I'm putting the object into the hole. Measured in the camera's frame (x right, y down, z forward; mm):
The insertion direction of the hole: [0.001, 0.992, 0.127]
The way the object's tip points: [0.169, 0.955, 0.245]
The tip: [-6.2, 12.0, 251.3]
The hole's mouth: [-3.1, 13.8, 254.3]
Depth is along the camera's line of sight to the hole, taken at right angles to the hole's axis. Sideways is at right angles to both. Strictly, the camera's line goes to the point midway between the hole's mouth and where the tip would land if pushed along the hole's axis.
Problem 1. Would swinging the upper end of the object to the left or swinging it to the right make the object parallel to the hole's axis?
Right

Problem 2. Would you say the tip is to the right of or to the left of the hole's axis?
Left

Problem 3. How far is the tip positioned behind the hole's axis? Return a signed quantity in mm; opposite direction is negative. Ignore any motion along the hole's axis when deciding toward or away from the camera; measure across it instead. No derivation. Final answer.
-3

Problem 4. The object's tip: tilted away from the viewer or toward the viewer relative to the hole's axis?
Away
